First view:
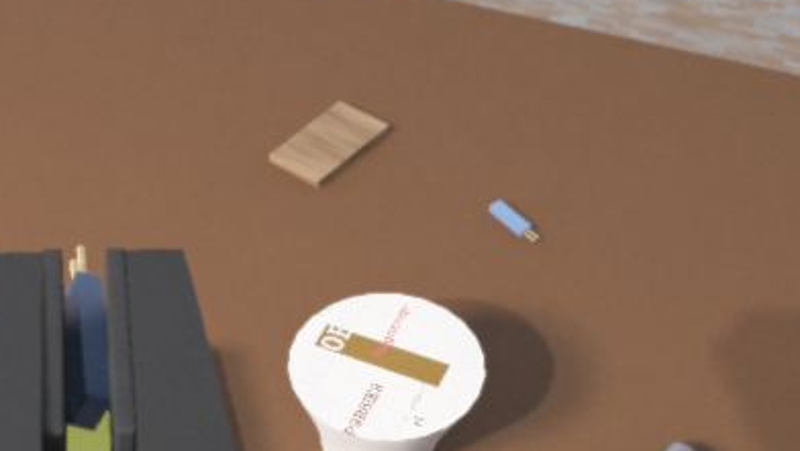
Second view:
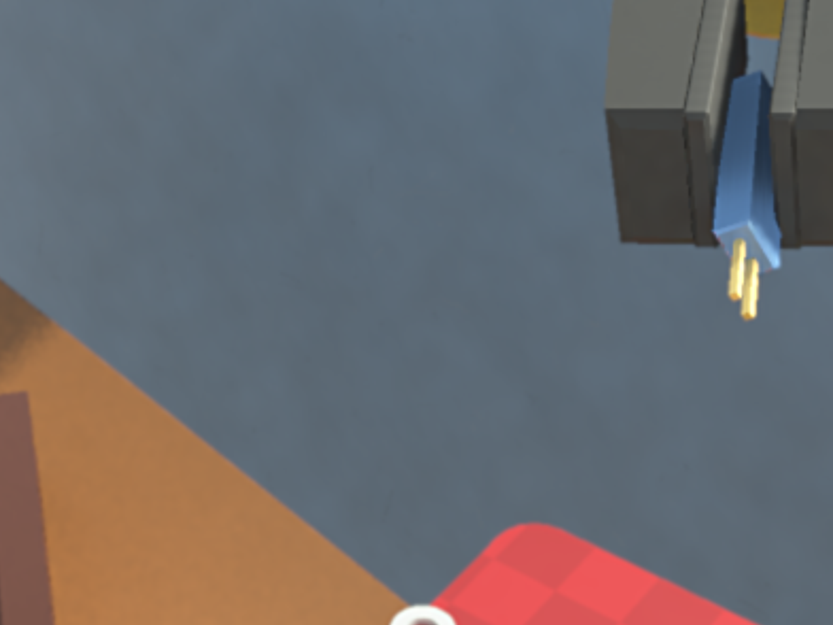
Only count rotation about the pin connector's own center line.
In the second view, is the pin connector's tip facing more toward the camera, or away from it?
Toward
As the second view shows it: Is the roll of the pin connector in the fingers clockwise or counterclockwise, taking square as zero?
Counterclockwise
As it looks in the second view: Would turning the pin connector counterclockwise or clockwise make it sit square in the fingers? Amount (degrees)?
22° clockwise
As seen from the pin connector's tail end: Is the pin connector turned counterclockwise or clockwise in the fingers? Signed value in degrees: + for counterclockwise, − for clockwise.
-22
